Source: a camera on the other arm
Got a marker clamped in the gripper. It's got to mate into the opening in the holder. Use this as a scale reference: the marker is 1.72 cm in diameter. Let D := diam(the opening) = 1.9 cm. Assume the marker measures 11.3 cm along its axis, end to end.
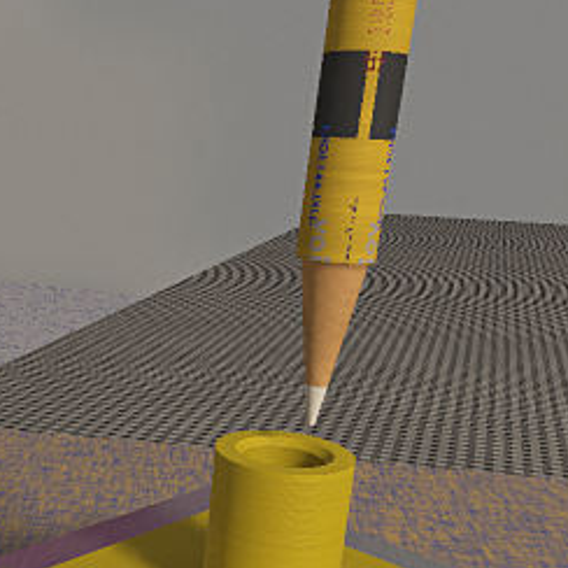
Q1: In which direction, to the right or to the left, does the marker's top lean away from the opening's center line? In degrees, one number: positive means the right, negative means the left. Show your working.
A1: Lower end at [310, 424]
50 mm back along its center line: [342, 209]
If it were straight, that would be at [337, 209]
The difference has a component of 4.7 px to the right
At about 4.75 px/mm, that's 4.7 / 4.75 = 1.0 mm
Its top leans asin(1.0 / 50) = 1° that way, so its lower end points to the left
=> 1
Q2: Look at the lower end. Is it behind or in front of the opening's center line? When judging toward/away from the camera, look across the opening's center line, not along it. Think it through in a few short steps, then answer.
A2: Lower end at [310, 424], opening at [284, 451]
Gap along the axis ≈ 6.6 mm
Pushed straight in, it lands at [307, 450]
Its miss has a component of 3.6 px away from the viewer
Scale that way ≈ 1.3 px/mm
Offset = 3.6 / 1.3 = 2.8 mm
=> behind
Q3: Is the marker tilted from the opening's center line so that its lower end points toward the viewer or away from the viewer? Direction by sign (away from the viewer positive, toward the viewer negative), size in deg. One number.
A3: -1
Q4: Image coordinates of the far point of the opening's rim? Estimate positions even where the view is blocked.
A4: [285, 439]
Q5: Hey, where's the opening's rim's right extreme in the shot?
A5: [325, 456]
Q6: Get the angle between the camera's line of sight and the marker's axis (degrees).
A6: 75
